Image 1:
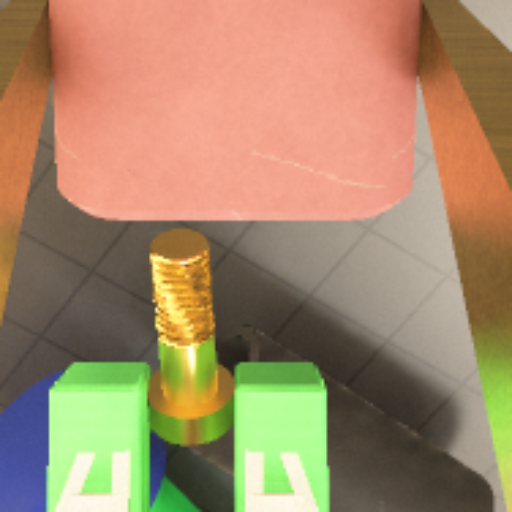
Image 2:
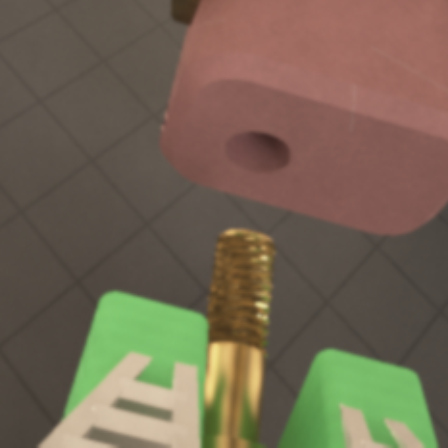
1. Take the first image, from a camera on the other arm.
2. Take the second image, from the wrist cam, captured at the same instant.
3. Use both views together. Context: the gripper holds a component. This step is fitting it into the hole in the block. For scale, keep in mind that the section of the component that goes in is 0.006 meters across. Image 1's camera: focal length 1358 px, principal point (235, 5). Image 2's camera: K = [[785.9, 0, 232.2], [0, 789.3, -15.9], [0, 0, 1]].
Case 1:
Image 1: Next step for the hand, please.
Swing the component's tail end 3.2 deg left and 5.0 deg toward the camera, pivoting on its tip. Move the component 0.6 mm left and 1.8 mm toward the camera. Then guide it straight in.
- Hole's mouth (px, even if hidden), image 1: (171, 167)
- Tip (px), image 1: (178, 244)
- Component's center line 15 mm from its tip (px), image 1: (188, 365)
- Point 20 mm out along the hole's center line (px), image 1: (174, 348)
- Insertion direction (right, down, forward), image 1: [0.00, -0.95, -0.33]
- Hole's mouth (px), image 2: (257, 152)
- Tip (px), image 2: (246, 242)
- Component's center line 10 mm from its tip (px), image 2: (234, 349)
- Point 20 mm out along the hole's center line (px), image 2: (231, 344)
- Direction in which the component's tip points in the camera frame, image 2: [0.11, -0.74, 0.67]
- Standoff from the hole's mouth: 9.2 mm
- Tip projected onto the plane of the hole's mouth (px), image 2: (257, 163)
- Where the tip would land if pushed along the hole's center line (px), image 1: (177, 159)
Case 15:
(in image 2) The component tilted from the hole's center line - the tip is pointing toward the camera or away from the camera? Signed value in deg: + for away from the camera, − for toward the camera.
-5.7
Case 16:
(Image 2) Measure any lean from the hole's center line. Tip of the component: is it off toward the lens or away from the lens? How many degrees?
Toward the lens, 5.7°
